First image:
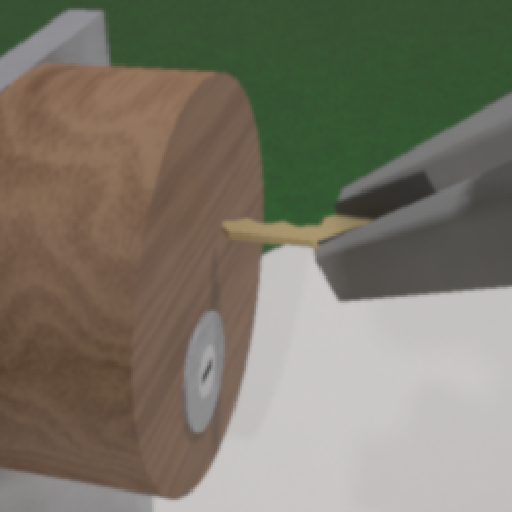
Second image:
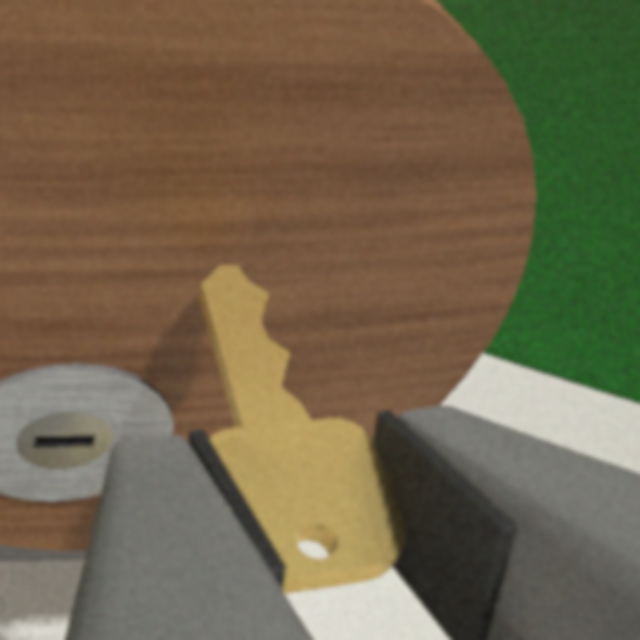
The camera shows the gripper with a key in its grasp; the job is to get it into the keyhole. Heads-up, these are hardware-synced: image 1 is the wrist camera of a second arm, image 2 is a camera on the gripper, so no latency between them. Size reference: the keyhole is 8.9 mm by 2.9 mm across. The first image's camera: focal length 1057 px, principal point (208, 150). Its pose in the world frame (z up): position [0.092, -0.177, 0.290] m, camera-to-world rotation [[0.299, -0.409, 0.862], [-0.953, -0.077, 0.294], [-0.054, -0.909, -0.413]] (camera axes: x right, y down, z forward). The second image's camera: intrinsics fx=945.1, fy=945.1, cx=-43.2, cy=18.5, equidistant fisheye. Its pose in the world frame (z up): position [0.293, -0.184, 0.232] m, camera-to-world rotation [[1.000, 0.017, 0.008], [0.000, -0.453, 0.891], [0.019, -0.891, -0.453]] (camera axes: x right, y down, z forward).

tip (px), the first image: (223, 226)
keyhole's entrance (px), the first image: (206, 371)
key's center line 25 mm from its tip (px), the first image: (315, 236)
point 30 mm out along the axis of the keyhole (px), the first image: (317, 387)
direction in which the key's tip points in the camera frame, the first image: [-0.95, -0.08, 0.29]
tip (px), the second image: (226, 271)
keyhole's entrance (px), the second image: (64, 441)
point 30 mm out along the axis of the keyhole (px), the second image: (81, 620)
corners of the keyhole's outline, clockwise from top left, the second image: (34, 435), (95, 434), (93, 446), (33, 447)
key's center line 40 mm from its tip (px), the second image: (311, 544)
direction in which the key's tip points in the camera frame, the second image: [0.00, -0.45, 0.89]
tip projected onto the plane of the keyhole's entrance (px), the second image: (224, 265)
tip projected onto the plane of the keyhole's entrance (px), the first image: (218, 226)

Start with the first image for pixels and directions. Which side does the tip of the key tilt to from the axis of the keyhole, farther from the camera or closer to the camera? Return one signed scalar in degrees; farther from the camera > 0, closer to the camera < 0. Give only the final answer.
0
